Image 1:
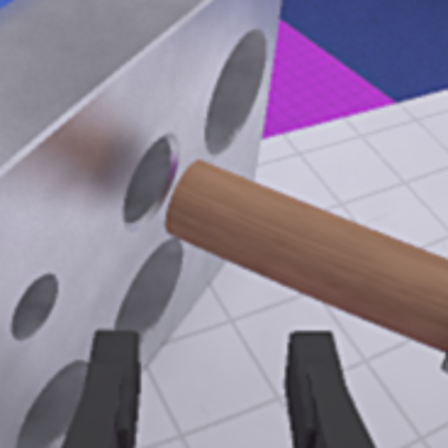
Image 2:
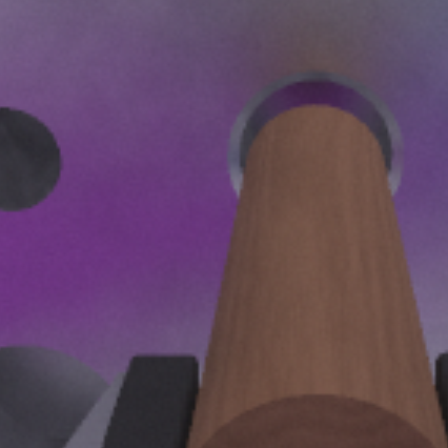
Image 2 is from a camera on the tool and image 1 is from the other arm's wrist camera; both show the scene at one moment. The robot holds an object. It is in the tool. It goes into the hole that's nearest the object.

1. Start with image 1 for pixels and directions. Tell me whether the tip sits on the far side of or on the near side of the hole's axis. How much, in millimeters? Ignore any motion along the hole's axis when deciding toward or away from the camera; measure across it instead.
0.4 mm to the near side

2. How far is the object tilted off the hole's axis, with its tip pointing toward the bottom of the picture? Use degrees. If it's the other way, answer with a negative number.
1
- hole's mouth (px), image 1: (152,183)
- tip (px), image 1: (185,197)
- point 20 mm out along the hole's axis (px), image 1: (210,209)
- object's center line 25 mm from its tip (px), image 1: (262,230)
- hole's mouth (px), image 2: (315,157)
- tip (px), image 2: (315,173)
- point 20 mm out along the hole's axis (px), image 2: (315,189)
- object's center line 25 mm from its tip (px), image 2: (315,217)
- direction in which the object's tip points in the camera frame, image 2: [0.01, -0.26, 0.97]
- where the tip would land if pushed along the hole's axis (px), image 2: (315,155)
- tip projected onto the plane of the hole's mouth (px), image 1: (152,182)
